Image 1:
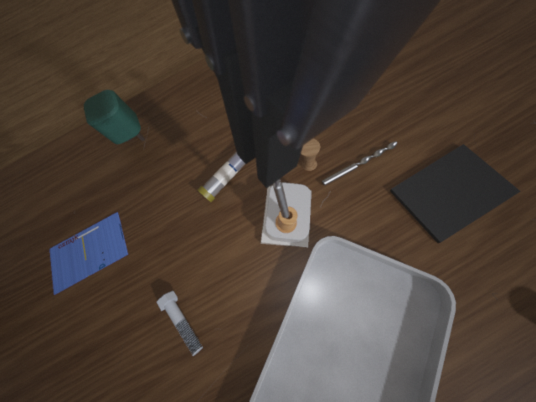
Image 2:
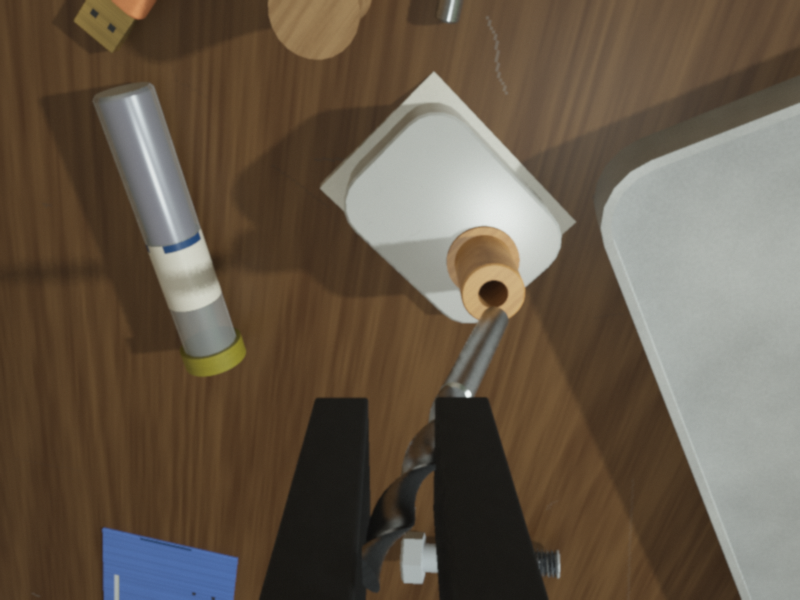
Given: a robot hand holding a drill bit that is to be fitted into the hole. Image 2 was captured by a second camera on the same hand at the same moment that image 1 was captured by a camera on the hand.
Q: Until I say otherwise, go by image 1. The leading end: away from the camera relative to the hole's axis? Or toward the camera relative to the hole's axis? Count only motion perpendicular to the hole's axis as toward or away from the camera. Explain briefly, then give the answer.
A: Image 1: leading end at (285, 214), hole at (288, 215)
Image 2: leading end at (495, 318), hole at (493, 294)
Let g be the gap along the axis, d the offset away from image 1's camera, and s the offset to the right in image 1
s ≈ -2.0 mm
In image 1 it looks -0.5 mm out along the axis: 0.3 g + 0.95 d + 0.02 s = -0.5
In image 2 it looks 5.3 mm out along the axis: 0.39 g - 0.88 d - 0.26 s = 5.3
Solving: g = 6.5 mm, d = -2.5 mm
Answer: toward
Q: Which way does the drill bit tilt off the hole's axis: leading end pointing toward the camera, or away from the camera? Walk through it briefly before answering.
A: Leading end at (285, 214)
30 mm back along its center line: (279, 191)
If it were straight, that would be at (289, 201)
The difference has a component of 7.7 px away from the camera
At about 1.46 px/mm, that's 7.7 / 1.46 = 5.3 mm
Its tail end leans asin(5.3 / 30) = 10° that way, so its leading end points toward the camera
Answer: toward
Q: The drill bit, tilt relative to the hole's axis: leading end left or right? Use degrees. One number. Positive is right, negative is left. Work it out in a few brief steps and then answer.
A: Leading end at (285, 214)
30 mm back along its center line: (279, 191)
If it were straight, that would be at (289, 201)
The difference has a component of 12.0 px left
At about 1.57 px/mm, that's 12.0 / 1.57 = 7.6 mm
Its tail end leans asin(7.6 / 30) = 15° that way, so its leading end points right
Answer: +15
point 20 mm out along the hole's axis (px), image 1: (290, 206)
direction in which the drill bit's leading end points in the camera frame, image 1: [0.20, 0.55, 0.81]
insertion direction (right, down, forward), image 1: [0.00, 0.34, 0.94]
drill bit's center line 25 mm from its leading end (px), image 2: (470, 367)
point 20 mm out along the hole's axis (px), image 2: (504, 330)
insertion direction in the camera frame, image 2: [-0.01, -0.38, 0.93]
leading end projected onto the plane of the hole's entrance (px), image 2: (491, 306)
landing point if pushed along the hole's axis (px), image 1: (285, 217)
